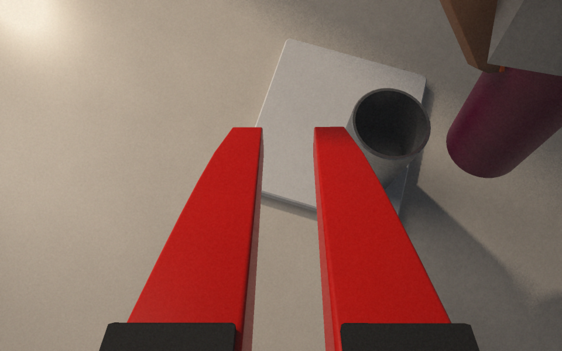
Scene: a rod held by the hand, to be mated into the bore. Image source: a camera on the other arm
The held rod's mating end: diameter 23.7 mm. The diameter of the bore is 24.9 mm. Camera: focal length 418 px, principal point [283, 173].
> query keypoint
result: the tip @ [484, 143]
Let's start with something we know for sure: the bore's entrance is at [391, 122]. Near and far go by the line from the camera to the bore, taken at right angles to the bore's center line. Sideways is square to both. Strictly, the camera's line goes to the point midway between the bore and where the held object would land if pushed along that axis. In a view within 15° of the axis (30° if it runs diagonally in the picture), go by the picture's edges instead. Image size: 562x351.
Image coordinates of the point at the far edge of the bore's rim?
[413, 99]
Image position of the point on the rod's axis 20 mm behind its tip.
[507, 115]
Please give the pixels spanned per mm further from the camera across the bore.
2.6
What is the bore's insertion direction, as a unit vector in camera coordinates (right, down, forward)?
[-0.04, 0.33, 0.94]
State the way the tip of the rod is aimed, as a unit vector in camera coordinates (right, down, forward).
[0.11, 0.34, 0.93]
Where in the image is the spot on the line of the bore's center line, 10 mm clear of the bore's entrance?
[400, 108]
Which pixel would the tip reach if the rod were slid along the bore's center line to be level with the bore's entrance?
[477, 149]
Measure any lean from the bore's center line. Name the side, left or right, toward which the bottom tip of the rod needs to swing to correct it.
left
